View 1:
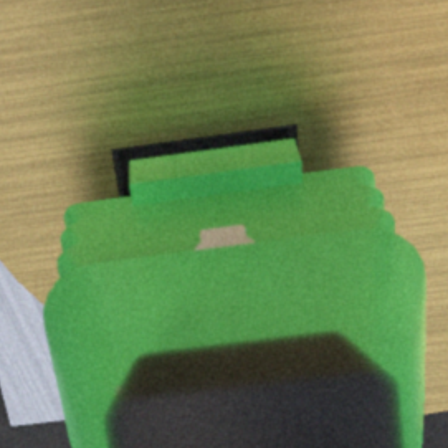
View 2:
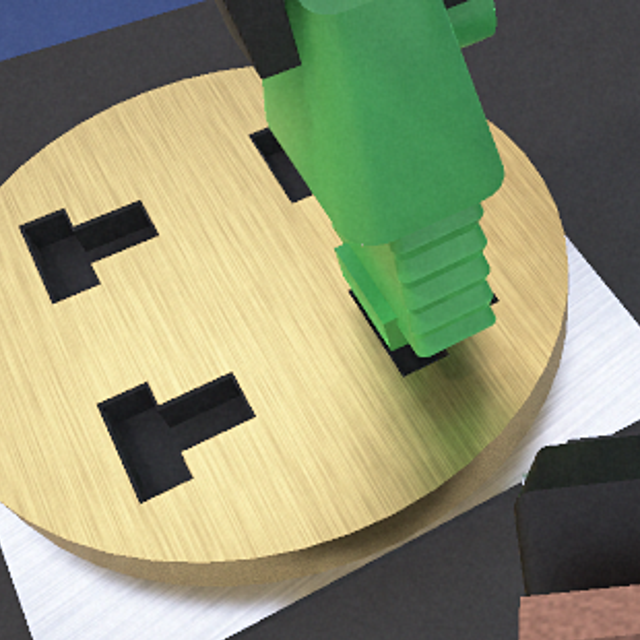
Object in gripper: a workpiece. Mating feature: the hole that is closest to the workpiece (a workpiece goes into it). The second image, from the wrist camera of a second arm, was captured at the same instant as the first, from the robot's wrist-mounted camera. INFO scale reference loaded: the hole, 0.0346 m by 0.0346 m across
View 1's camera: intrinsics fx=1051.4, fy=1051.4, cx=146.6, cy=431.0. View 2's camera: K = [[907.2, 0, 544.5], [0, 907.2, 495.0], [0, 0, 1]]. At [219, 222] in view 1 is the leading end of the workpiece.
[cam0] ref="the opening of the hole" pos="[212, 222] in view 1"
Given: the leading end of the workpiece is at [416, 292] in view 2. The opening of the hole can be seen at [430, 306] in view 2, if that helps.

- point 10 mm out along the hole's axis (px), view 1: [215, 243]
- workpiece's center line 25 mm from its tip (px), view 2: [401, 229]
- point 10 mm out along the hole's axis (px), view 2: [426, 283]
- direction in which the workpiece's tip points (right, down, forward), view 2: [0.03, 0.46, 0.89]
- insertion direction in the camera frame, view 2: [0.01, 0.47, 0.89]
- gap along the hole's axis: 6.8 mm
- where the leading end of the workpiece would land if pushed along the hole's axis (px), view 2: [419, 308]
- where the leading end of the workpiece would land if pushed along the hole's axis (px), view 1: [217, 207]
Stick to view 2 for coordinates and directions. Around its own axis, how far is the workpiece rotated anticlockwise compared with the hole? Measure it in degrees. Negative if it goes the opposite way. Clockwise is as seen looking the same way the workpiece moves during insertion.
0
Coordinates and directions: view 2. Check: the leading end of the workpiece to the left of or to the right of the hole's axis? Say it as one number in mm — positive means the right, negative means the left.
-3.3
